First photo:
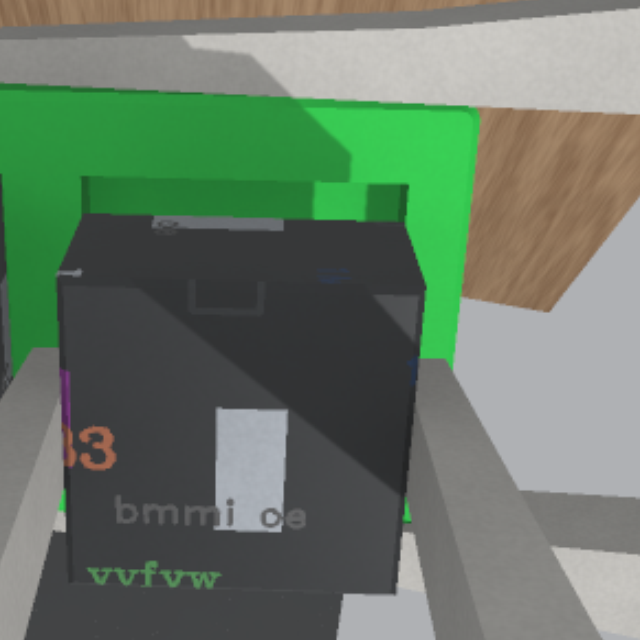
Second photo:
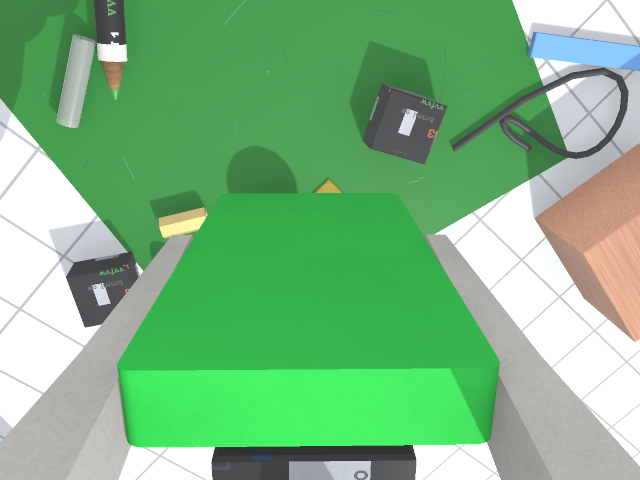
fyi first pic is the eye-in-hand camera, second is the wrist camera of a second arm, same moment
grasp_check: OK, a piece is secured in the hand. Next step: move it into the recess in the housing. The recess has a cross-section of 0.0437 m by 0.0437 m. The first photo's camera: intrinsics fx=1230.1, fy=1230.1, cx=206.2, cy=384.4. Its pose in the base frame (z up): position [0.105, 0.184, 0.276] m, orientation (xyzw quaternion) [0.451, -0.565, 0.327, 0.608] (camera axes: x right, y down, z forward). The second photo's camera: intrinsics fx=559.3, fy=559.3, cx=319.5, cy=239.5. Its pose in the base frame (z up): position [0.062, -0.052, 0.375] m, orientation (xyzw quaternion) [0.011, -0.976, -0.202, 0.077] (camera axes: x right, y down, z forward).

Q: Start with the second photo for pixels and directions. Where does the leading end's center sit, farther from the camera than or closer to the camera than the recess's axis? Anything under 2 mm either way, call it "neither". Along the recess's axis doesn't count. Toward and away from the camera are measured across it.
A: neither
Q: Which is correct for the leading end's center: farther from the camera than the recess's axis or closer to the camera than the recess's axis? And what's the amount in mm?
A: 0.0 mm
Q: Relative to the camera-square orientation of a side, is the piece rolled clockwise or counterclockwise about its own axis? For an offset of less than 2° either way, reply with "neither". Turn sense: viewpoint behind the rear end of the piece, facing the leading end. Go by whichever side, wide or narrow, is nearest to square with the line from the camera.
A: neither
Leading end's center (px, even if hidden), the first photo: (239, 361)
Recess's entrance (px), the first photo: (239, 331)
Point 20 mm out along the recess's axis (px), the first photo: (237, 392)
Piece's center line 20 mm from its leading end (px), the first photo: (236, 430)
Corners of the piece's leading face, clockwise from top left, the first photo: (90, 217), (396, 226), (373, 491), (97, 482)
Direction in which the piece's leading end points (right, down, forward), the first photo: [0.04, -0.43, 0.90]
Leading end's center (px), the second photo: (313, 396)
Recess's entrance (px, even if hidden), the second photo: (313, 357)
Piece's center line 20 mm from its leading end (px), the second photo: (313, 467)
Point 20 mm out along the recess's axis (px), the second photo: (313, 432)
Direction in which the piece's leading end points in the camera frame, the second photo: [0.00, -0.95, -0.33]
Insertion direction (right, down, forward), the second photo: [0.00, -0.95, -0.32]
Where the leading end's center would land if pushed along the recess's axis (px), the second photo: (313, 357)
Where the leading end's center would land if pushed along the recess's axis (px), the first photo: (240, 331)
